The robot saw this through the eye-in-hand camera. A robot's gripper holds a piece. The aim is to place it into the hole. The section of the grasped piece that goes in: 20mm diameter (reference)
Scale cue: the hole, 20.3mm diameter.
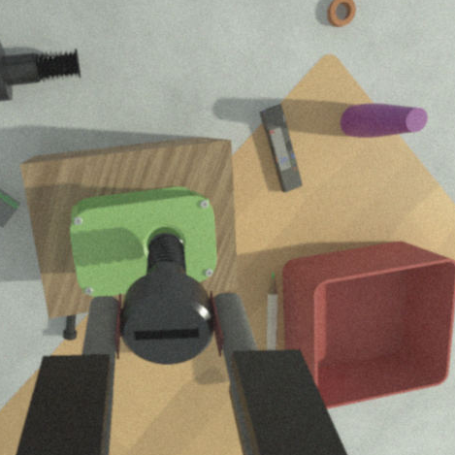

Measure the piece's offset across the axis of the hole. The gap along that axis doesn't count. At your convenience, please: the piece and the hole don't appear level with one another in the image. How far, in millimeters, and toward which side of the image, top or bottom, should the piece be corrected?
Toward the bottom, 1 mm

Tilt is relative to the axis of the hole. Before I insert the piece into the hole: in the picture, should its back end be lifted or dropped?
Lifted

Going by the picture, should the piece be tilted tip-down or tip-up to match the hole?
tip-down

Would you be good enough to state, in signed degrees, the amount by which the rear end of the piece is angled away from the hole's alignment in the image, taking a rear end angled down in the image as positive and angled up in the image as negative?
+14.7°

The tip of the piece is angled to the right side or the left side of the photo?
It is angled to the right side.

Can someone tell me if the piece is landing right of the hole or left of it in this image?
It's landing left of it.

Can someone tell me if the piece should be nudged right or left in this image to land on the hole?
It should be nudged right.

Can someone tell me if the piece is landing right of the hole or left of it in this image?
It's landing left of it.
